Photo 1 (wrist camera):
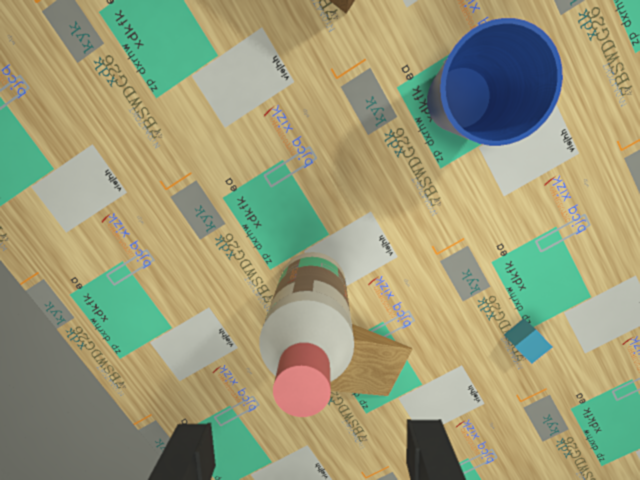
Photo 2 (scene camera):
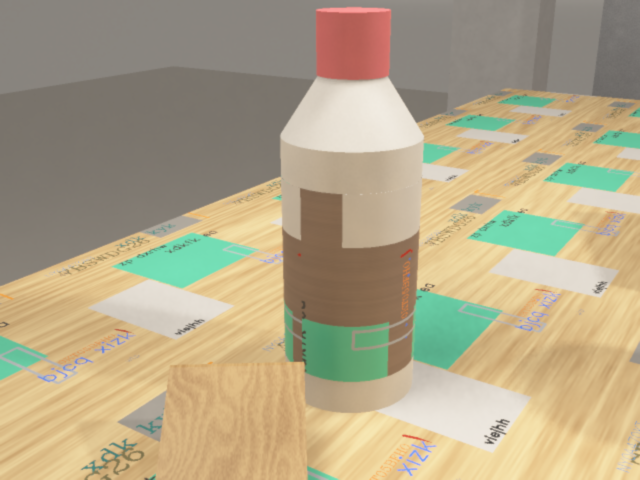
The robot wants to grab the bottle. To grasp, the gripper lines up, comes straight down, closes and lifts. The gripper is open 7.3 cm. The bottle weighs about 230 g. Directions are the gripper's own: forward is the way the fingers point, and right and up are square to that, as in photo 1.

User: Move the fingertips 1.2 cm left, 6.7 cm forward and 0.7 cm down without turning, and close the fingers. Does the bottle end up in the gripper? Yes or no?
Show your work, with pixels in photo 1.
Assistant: Open fingertips: (227, 368) and (361, 365)
Their height above the table: 13.3 cm
Way in: clear.
The fingers overlap it by 2.5 cm from their tips.
Width at the pads: 2.8 cm
Once gripped, the pads press on it head-on.
Weight: about 230 g
Center of mass: (309, 314), 0.1 cm horizontally from the middle of where it's gripped
The pads can hold that.
Answer: Yes
